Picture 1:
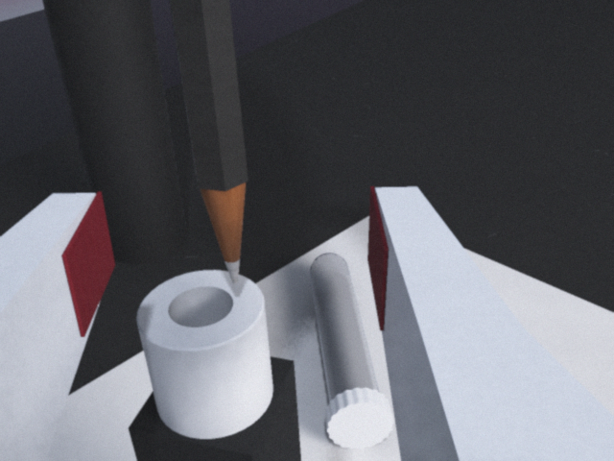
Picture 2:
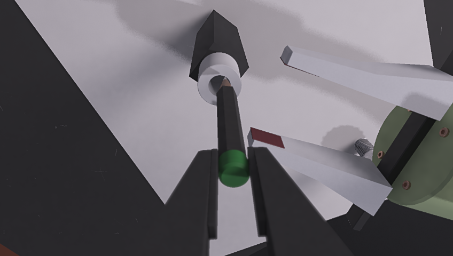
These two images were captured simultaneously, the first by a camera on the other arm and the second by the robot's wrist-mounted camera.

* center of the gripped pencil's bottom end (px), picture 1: (235, 282)
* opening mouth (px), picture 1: (200, 306)
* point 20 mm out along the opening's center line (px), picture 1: (187, 226)
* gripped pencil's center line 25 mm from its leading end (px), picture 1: (221, 175)
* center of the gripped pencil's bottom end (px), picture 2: (225, 78)
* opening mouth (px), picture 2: (219, 86)
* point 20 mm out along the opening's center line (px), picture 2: (220, 99)
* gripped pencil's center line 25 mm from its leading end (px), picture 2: (226, 94)
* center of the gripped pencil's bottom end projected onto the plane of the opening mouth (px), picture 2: (224, 74)
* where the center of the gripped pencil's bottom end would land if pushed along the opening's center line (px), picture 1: (238, 305)

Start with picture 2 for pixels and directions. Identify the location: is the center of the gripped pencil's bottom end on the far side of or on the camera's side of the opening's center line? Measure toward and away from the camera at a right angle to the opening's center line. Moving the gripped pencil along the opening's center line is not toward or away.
camera's side

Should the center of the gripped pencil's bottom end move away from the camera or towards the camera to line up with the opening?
away

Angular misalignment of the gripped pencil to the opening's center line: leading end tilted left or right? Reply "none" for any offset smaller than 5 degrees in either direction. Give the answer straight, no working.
none

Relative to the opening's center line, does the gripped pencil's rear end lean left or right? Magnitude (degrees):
0 degrees

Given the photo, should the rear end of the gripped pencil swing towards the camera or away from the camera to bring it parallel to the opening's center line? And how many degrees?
0 degrees

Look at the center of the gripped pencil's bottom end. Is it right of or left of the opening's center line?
right

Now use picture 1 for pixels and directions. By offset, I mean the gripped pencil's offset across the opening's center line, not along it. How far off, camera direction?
2.0 mm too close to the camera.

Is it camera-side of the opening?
Yes.

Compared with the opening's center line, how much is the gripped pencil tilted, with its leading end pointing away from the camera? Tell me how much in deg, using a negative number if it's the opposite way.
0

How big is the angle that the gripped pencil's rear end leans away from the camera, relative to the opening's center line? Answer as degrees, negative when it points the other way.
0
